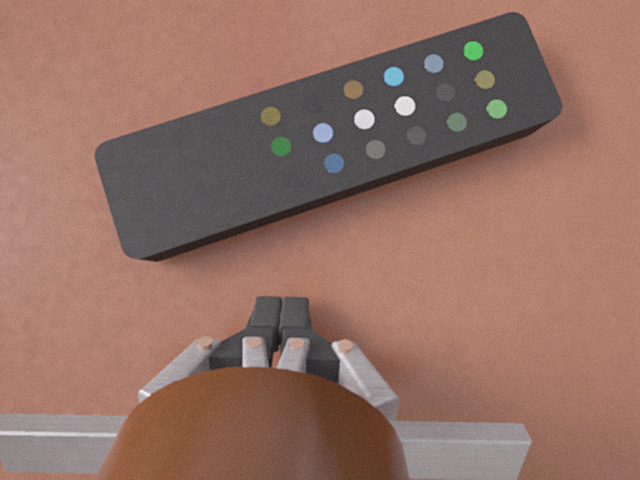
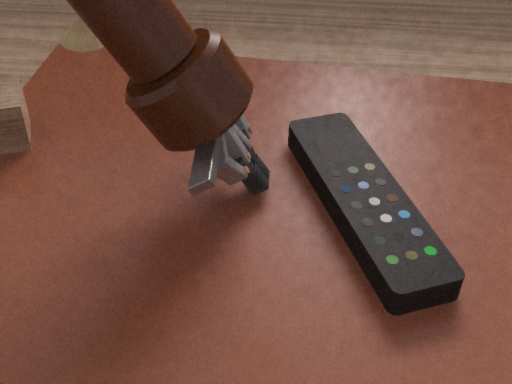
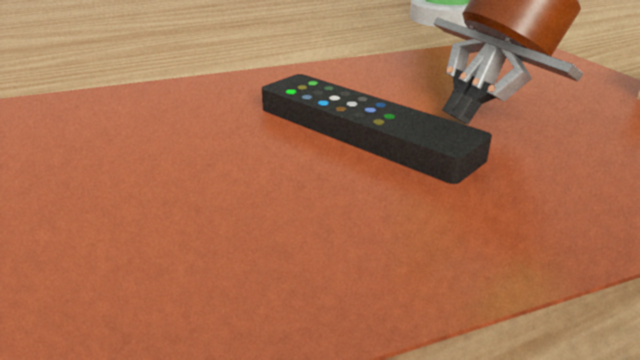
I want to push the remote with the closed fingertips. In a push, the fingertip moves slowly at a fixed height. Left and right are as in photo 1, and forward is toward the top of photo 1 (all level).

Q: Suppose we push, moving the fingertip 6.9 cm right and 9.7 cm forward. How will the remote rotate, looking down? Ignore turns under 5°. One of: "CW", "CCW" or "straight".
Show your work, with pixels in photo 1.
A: The push goes from [282, 309] to [454, 68].
In photo 1, it goes mostly up.
The center of mass is at [332, 138]. Projected to the push's height, it's at [331, 142].
The push's line passes right of the center of mass.
Pushing up, right of the center of mass, turns it counterclockwise.
Answer: CCW

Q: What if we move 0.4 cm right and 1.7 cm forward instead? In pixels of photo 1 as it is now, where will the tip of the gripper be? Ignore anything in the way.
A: [294, 263]

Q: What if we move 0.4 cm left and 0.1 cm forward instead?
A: [272, 308]

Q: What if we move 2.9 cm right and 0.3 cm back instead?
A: [360, 316]

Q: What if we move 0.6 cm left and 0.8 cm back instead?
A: [267, 331]

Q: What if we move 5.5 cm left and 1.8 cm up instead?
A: [111, 313]
